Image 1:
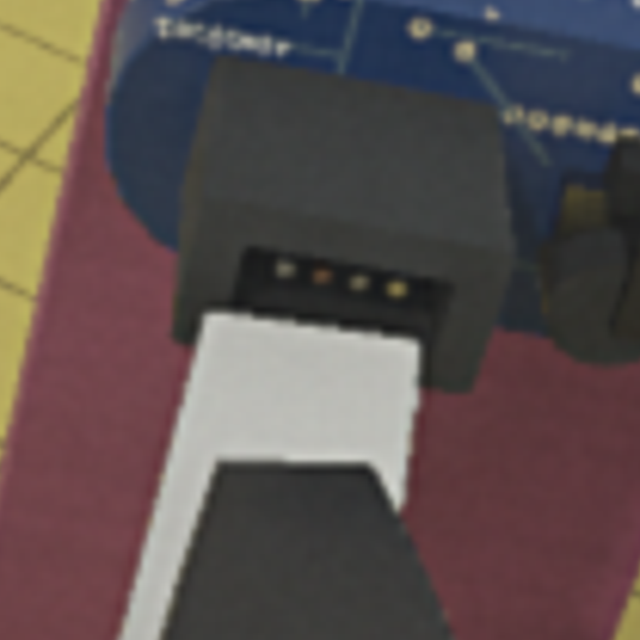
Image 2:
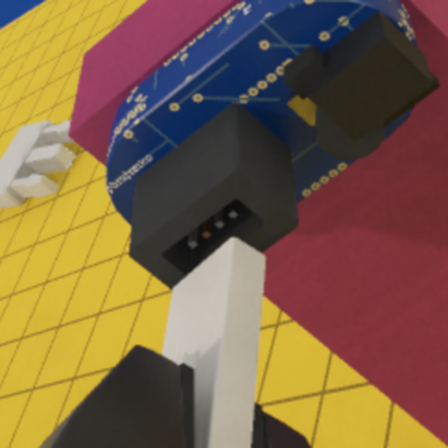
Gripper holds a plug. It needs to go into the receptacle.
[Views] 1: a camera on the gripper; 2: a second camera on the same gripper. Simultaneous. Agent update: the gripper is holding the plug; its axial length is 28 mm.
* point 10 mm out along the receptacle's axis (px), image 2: (212,310)
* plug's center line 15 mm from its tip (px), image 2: (203,397)

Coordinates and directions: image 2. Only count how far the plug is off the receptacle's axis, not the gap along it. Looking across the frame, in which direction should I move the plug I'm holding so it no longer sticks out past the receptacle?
To the left.

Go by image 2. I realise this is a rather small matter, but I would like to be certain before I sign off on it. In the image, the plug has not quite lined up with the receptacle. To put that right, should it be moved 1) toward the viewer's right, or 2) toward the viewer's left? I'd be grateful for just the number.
2
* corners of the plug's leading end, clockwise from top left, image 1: (207,307), (420,338), (414,407), (204,376)
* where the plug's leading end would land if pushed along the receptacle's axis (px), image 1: (311,325)

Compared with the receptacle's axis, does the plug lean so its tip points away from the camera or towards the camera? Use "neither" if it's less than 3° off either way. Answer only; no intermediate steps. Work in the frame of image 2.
towards
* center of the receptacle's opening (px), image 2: (212,239)
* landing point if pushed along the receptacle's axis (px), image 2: (218,256)
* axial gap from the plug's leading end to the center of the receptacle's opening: 2.3 mm
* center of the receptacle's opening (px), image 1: (340,298)
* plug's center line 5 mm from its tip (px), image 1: (297,427)

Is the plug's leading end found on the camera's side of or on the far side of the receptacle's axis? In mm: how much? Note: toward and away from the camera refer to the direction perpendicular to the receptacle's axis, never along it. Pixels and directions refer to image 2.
far side, 2.3 mm

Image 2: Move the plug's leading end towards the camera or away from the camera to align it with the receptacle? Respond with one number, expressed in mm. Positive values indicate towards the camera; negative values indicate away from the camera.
+2.3
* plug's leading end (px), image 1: (311,357)

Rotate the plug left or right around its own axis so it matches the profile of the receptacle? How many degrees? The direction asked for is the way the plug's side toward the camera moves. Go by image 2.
right, 9°
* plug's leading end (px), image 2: (218,271)
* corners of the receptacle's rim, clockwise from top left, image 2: (159,254), (236,197), (266,223), (190,279)
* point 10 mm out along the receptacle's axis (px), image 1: (342,444)

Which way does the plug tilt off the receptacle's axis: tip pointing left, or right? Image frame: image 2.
right
